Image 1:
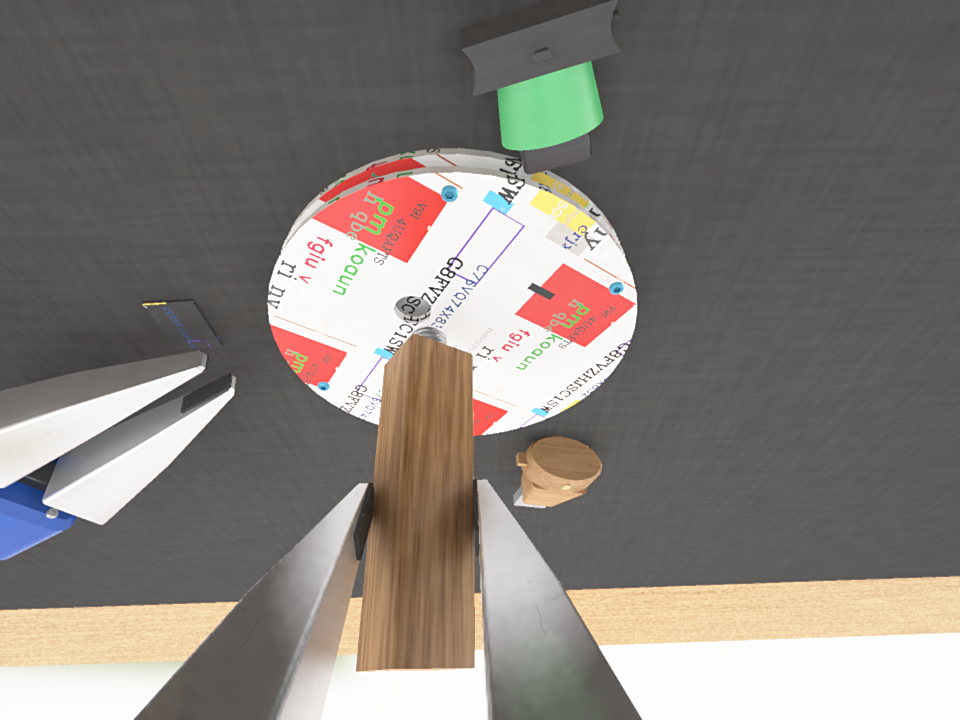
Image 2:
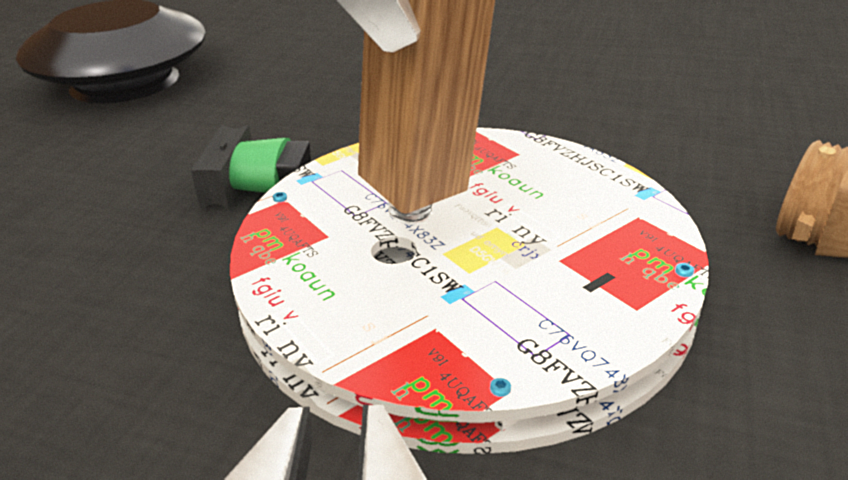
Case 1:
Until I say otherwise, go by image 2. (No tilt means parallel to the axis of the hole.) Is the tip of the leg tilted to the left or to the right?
The tip is tilted to the left.

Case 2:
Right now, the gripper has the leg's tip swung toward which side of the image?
Left

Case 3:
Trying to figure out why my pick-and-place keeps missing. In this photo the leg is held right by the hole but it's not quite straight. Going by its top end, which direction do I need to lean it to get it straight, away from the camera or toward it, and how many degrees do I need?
Away from the camera, 3°

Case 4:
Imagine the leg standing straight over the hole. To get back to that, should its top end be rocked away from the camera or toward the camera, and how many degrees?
Away from the camera, 3 degrees.

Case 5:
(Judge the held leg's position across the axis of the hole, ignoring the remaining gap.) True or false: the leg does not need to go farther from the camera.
True

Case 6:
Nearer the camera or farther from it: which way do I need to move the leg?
Nearer the camera.

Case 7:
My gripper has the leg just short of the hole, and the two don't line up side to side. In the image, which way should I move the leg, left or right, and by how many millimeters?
Left, 6.4 mm

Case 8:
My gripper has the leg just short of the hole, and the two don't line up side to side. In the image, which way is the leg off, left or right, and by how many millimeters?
Right, 6.4 mm
